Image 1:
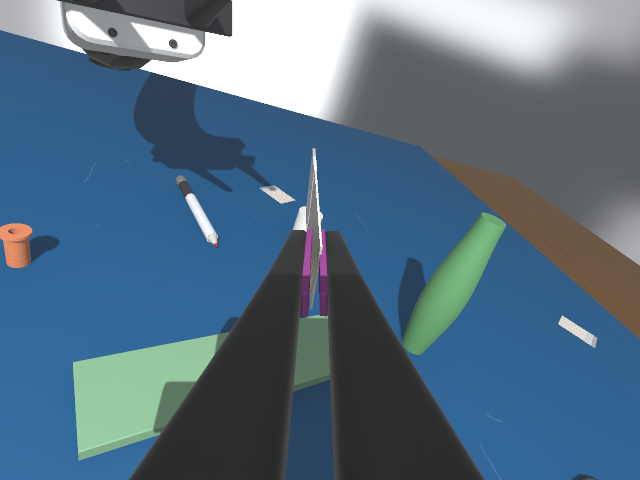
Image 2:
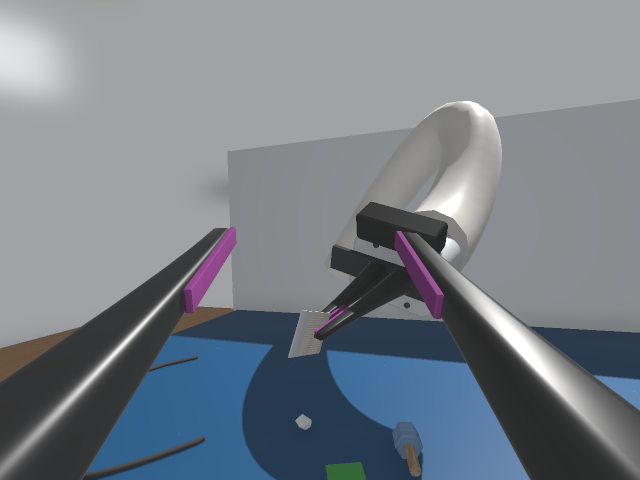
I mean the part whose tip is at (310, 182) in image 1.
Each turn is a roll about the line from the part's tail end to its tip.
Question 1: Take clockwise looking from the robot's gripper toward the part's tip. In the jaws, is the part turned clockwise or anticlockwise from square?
Clockwise
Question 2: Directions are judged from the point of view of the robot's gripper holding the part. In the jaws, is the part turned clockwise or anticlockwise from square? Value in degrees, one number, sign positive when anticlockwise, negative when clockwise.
-5
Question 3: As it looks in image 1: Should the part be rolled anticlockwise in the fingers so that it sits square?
Yes
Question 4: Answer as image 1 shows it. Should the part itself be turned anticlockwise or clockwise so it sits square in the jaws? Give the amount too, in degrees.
Anticlockwise, 5 deg
